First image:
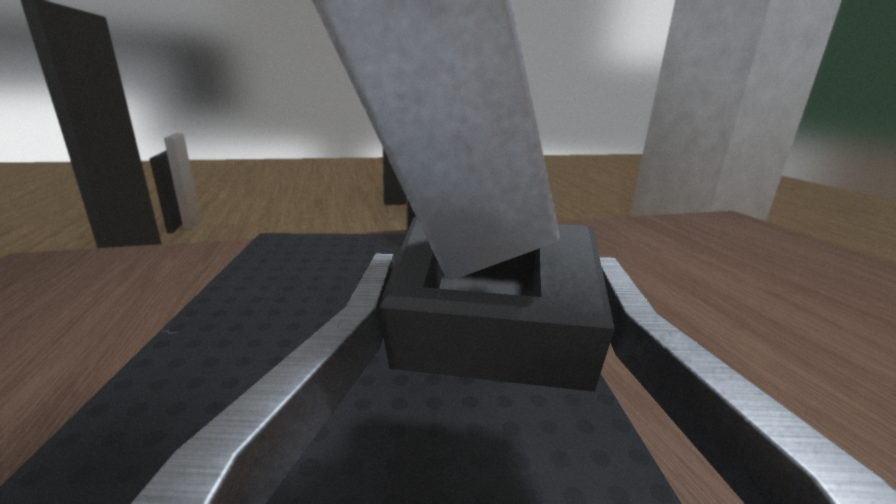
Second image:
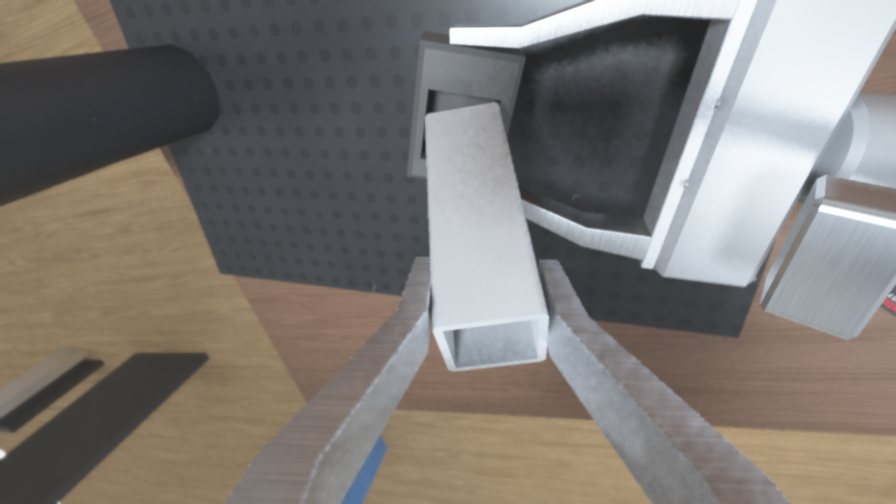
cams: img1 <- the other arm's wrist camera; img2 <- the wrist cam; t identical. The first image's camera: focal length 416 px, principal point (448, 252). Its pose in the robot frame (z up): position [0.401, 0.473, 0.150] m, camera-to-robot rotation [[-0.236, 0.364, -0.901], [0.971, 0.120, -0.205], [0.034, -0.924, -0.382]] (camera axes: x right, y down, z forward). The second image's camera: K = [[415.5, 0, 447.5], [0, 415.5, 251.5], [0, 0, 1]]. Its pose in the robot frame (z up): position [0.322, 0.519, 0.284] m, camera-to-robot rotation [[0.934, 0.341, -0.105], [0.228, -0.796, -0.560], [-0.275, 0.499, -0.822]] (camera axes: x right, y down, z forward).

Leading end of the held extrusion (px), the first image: (489, 226)
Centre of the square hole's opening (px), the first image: (485, 255)
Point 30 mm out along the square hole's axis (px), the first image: (488, 161)
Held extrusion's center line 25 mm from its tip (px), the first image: (461, 146)
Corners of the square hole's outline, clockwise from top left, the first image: (441, 222), (539, 228), (541, 297), (422, 287)
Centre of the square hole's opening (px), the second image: (458, 130)
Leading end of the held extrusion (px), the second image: (465, 139)
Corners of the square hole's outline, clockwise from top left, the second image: (428, 88), (501, 100), (486, 168), (420, 158)
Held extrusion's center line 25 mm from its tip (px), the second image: (471, 179)
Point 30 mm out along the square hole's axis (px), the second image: (459, 156)
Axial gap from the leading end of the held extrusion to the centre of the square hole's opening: 12 mm
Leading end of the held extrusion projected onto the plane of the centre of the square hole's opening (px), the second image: (465, 129)
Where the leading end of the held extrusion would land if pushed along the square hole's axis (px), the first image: (488, 261)
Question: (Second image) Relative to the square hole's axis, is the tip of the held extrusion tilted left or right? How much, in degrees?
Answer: 3° left
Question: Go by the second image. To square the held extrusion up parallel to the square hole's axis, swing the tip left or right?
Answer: Right
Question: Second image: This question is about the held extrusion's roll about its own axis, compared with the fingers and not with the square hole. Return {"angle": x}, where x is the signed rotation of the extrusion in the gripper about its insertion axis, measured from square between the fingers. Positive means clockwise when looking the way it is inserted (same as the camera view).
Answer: {"angle": -9}
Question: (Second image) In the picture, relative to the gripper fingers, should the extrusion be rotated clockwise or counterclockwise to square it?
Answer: It should be rotated clockwise.
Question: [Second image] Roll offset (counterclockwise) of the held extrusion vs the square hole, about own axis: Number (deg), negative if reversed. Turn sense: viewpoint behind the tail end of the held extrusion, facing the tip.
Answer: 18
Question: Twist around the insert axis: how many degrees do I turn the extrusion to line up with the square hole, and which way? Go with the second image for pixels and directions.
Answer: 18°, clockwise
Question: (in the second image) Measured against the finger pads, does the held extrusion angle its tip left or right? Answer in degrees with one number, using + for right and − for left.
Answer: -5
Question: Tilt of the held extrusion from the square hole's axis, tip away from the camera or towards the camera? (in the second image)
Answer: Towards
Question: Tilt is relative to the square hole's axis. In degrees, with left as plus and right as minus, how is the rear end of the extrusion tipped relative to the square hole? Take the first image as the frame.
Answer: +16°
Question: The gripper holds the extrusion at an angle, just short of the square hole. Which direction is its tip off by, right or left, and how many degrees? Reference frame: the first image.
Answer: Right, 16 degrees
